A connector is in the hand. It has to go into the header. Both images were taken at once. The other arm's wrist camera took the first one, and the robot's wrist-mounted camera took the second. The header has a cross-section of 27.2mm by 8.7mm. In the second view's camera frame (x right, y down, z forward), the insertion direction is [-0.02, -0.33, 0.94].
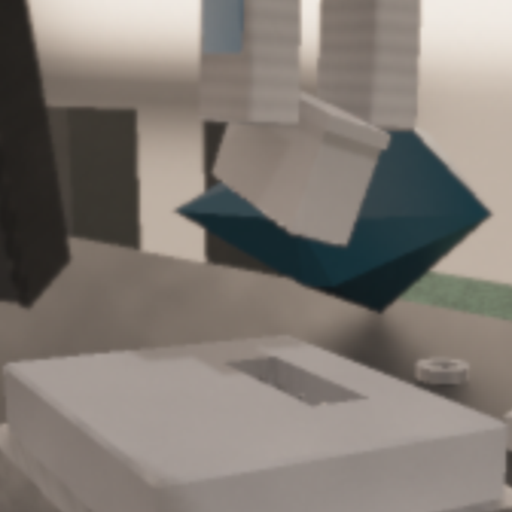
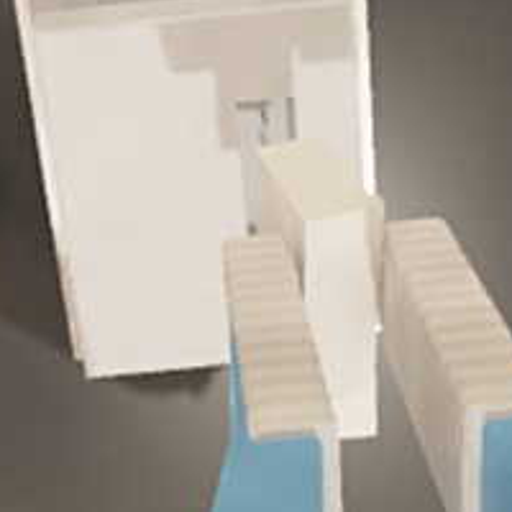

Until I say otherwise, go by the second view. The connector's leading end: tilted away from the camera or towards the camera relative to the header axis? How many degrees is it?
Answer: Towards, 14°
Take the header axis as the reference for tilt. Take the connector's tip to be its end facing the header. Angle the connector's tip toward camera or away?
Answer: away
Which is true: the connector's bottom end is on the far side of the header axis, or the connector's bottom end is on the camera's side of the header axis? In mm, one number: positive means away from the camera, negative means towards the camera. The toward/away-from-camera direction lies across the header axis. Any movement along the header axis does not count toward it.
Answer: -5.0
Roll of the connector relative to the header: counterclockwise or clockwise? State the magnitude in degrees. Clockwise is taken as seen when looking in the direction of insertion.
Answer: Clockwise, 1°
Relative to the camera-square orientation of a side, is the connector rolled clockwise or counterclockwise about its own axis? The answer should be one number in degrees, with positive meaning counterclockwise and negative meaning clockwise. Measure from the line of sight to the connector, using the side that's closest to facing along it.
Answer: -25
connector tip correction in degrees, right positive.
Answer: 13
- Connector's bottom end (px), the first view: [275, 209]
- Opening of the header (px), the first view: [292, 379]
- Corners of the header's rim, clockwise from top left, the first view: [222, 362], [275, 356], [369, 398], [311, 406]
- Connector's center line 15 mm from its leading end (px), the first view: [310, 104]
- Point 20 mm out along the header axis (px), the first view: [292, 236]
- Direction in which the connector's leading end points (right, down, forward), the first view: [-0.36, 0.90, 0.26]
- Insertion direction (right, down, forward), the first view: [-0.03, 0.97, 0.26]
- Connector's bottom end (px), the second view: [288, 228]
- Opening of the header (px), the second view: [271, 184]
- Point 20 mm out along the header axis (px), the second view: [288, 251]
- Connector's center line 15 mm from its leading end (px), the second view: [339, 308]
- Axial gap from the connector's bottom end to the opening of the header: 23.1 mm
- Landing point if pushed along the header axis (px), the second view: [269, 153]
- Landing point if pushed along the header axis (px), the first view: [275, 371]
